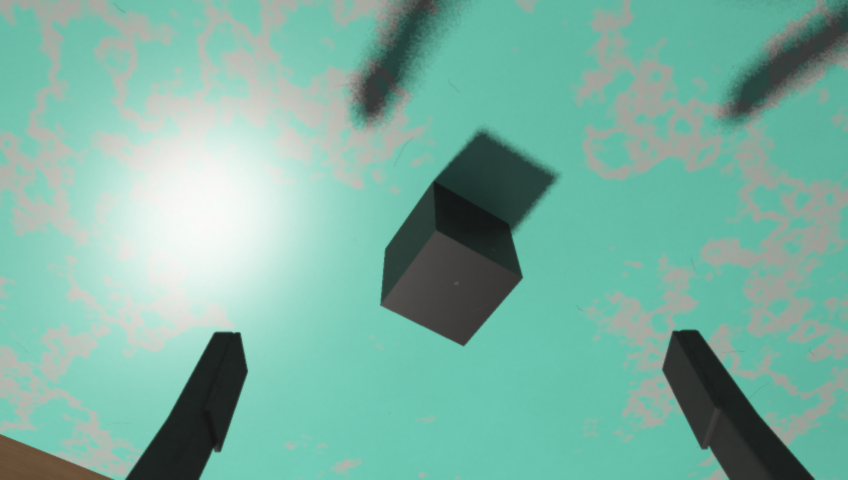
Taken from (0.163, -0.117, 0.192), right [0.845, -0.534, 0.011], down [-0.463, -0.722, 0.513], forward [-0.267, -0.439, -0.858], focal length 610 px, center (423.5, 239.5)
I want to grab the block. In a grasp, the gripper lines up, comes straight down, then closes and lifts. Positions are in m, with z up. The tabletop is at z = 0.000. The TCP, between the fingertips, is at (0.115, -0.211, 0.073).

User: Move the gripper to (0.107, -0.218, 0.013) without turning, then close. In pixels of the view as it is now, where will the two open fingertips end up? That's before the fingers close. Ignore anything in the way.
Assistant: (282, 258) and (592, 257)

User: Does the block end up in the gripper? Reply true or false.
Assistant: true
